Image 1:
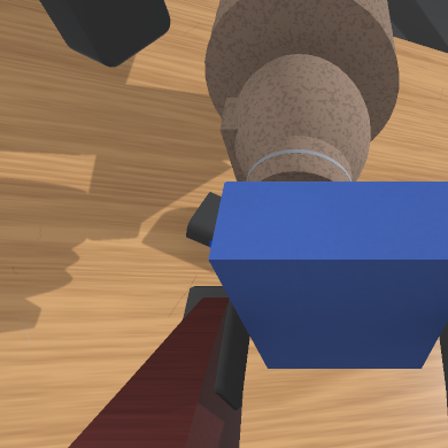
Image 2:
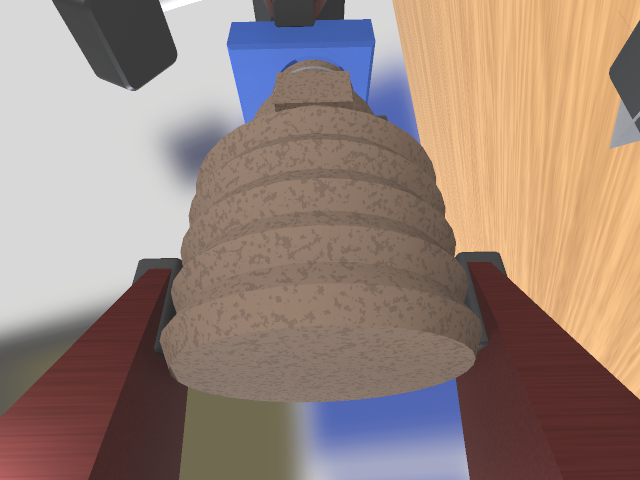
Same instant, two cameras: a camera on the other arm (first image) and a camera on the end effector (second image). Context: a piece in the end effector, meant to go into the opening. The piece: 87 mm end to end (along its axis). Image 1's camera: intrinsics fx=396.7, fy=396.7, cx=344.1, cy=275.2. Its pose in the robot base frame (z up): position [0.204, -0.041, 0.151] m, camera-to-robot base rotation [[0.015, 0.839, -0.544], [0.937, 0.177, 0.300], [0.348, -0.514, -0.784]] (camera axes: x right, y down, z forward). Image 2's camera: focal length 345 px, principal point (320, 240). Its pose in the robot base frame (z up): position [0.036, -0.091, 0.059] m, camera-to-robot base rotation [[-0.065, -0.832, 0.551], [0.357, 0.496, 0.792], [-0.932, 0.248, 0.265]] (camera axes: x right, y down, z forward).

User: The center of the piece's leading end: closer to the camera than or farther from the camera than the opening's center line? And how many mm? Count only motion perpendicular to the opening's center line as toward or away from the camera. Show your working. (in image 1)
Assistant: Image 1: tip at (299, 209), opening at (338, 268)
Image 2: tip at (313, 97), opening at (313, 92)
Let g be the gap along the axis, d the offset away from image 1's camera, and s the offset to the right in image 1
s ≈ -9.7 mm
In image 1 it looks 14.5 mm out along the axis: 0.85 g - 0.52 d - 0.03 s = 14.5
In image 2 it looks 0.0 mm across the axis (right is positive): 1.0 d + 0.09 s = 0.0
Solving: g = 17.3 mm, d = 0.9 mm
So: farther, 0.9 mm

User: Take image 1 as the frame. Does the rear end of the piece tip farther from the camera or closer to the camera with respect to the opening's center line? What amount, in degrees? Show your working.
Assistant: Tip at (299, 209)
50 mm back along its center line: (304, 85)
If it were straight, that would be at (308, 83)
The difference has a component of 1.6 px farther from the camera
At about 2.98 px/mm, that's 1.6 / 2.98 = 0.5 mm
Its rear end leans asin(0.5 / 50) = 1° that way, so its tip points closer to the camera
So: farther, 1°

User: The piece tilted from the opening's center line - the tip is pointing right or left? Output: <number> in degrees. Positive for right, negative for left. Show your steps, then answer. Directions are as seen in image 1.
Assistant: Tip at (299, 209)
50 mm back along its center line: (304, 85)
If it were straight, that would be at (308, 83)
The difference has a component of 4.4 px left
At about 3.25 px/mm, that's 4.4 / 3.25 = 1.4 mm
Its rear end leans asin(1.4 / 50) = 2° that way, so its tip points right
So: +2
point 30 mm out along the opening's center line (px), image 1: (339, 170)
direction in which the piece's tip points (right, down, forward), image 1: [0.03, 0.86, -0.52]
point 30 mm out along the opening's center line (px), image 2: (314, 148)
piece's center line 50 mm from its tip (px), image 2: (317, 219)
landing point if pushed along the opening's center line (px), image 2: (312, 67)
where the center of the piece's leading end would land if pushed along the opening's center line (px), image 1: (295, 269)

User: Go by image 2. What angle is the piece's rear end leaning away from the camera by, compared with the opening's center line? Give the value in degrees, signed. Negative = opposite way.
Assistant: -2

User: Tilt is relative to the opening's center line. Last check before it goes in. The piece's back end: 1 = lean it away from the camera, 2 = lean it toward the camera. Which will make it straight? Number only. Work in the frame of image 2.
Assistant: 1
